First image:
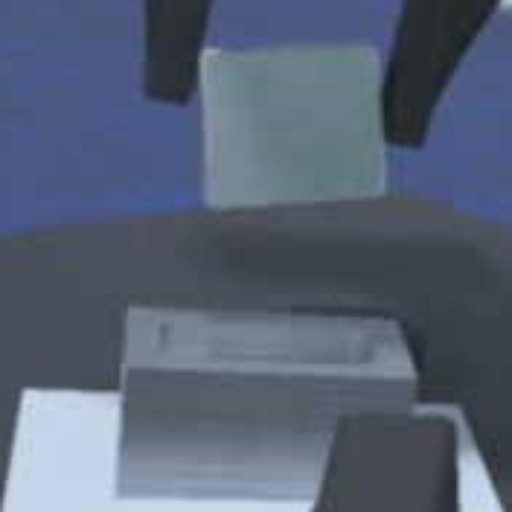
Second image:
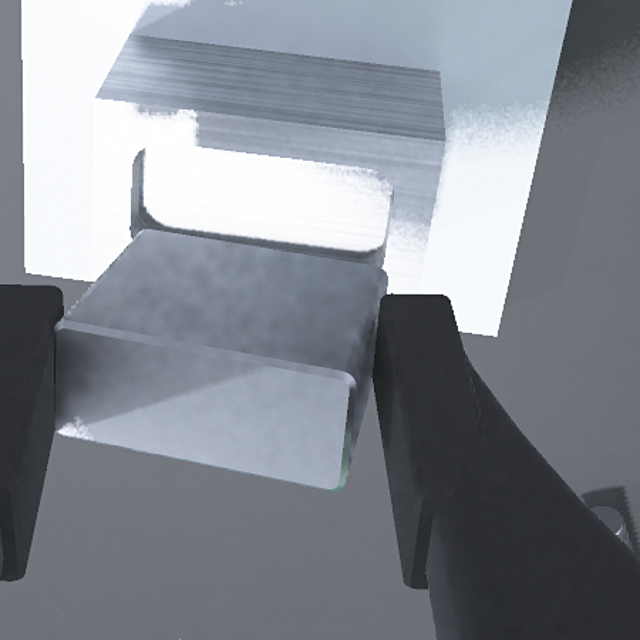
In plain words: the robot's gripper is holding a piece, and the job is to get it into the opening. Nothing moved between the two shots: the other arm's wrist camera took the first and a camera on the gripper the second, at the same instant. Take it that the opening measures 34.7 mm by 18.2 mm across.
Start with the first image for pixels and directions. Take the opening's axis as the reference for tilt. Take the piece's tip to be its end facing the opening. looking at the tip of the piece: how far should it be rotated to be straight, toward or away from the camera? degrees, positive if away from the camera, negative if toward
+9°
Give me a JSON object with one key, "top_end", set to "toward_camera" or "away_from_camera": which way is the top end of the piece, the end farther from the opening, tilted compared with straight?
{"top_end": "away_from_camera"}
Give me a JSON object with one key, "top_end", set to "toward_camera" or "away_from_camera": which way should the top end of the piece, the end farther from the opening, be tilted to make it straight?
{"top_end": "toward_camera"}
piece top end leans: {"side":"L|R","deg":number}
{"side":"L","deg":9}
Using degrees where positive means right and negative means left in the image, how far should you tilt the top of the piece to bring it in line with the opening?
9°
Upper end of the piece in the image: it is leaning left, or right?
left
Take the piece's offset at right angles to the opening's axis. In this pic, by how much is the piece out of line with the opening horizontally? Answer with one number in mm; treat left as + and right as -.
-1.6 mm
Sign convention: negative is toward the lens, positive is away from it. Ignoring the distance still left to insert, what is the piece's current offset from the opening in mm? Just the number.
4.2
